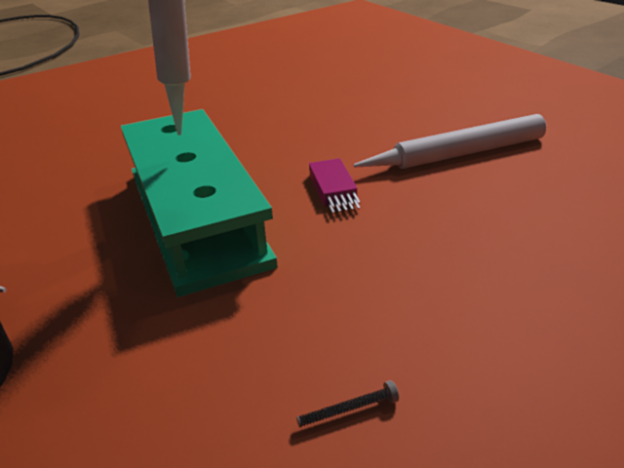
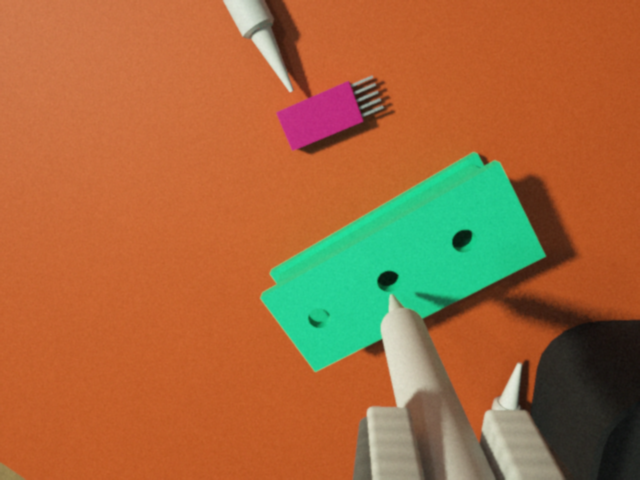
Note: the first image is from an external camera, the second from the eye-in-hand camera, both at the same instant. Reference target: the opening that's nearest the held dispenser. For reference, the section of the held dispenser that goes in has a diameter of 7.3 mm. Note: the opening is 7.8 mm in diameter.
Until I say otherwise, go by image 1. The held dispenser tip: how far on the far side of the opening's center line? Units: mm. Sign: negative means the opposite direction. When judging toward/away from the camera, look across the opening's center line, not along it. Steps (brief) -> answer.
Image 1: leading end at (179, 134), opening at (185, 157)
Image 2: leading end at (392, 296), opening at (388, 281)
Let g be the gap along the axis, d the offset away from image 1's camera, and s the offset to the right in image 1
s ≈ -0.7 mm
In image 1 it looks 8.4 mm out along the axis: 0.89 g + 0.45 d = 8.4
In image 2 it looks -0.2 mm across the axis (right is positive): -0.99 d - 0.12 s = -0.2
Solving: g = 9.3 mm, d = 0.3 mm
Final answer: 0.3

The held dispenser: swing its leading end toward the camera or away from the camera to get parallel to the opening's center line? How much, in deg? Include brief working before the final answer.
If it were straight, the held dispenser would be seen about 65° from end-on
It's seen about 64° from end-on
Its back end leans 65 - 64 = 1° toward the camera, so its leading end points away from the camera
Final answer: Toward, 1°

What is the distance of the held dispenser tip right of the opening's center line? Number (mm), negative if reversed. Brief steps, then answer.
Leading end at (179, 134), opening at (185, 157)
Gap along the axis ≈ 9.3 mm
Pushed straight in, it lands at (183, 157)
Its miss has a component of 1.9 px left
Scale that way ≈ 2.74 px/mm
Offset = 1.9 / 2.74 = 0.7 mm
Final answer: -0.7
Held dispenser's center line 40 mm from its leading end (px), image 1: (168, 21)
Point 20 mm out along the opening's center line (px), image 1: (176, 106)
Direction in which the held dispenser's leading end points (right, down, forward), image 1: [-0.05, 0.81, 0.59]
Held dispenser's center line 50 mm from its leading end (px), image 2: (425, 397)
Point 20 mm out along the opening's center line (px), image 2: (397, 311)
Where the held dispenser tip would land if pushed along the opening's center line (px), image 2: (388, 283)

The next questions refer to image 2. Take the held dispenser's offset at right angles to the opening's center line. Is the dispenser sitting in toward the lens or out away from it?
out
